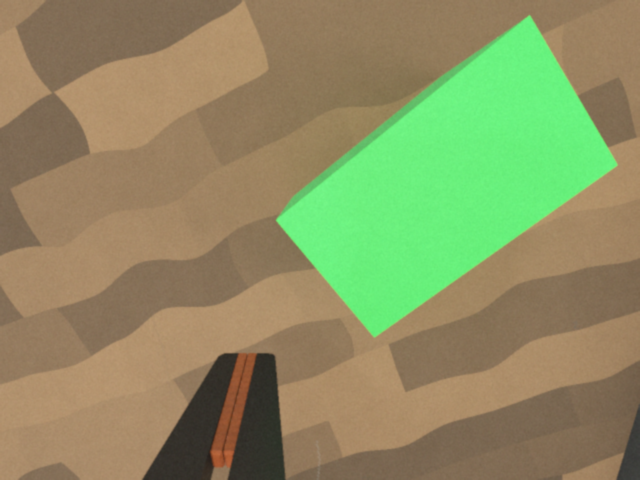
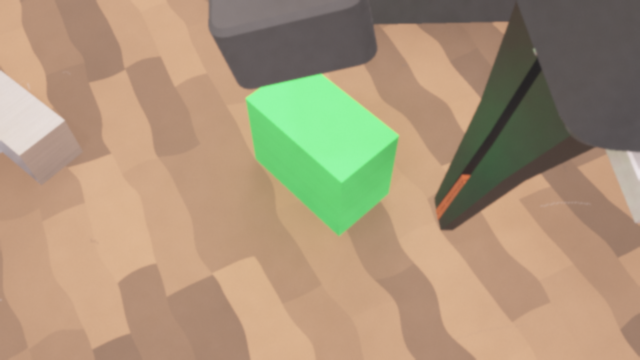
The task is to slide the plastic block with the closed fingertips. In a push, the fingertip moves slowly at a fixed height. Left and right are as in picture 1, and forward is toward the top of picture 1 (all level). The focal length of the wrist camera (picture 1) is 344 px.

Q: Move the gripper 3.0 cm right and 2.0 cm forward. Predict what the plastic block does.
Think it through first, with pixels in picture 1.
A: The push goes from (248, 358) to (370, 283).
In picture 1, it goes mostly right.
The center of mass is at (413, 184). Projected to the push's height, it's at (422, 187).
The push's line passes below the center of mass.
Pushing right, below the center of mass, turns it counterclockwise.
Answer: It slides, and turns counterclockwise by about 10° (seen from above).
